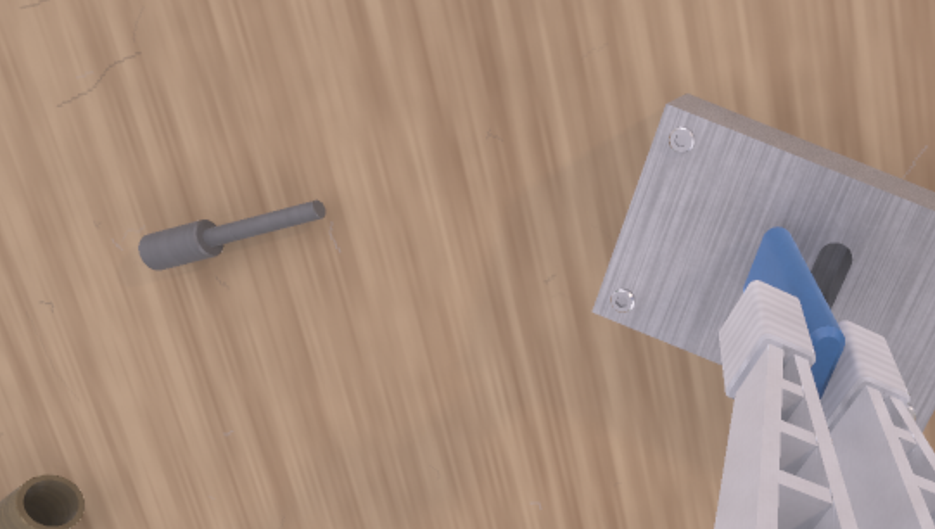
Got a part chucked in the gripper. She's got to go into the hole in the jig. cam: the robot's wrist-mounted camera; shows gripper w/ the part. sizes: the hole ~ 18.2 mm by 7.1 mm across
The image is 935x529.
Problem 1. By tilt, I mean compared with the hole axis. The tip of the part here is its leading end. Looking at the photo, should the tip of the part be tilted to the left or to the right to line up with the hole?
To the right.
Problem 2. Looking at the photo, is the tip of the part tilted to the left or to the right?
To the left.
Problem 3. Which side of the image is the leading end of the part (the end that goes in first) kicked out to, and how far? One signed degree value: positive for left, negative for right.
14°
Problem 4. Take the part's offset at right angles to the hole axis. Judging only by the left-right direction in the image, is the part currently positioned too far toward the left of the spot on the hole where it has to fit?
Yes
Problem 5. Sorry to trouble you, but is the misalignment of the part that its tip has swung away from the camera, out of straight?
No
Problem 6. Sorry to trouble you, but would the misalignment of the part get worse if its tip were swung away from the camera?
No
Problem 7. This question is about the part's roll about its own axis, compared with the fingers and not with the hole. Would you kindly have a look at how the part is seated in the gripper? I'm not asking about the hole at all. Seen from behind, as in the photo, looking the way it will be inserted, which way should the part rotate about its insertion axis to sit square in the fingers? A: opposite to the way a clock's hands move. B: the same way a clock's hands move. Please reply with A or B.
B
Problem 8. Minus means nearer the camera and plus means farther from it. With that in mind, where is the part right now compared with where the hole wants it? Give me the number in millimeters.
-3.9 mm
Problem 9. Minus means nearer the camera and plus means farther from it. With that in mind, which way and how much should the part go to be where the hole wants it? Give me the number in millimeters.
+3.9 mm
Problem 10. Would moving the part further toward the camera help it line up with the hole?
No
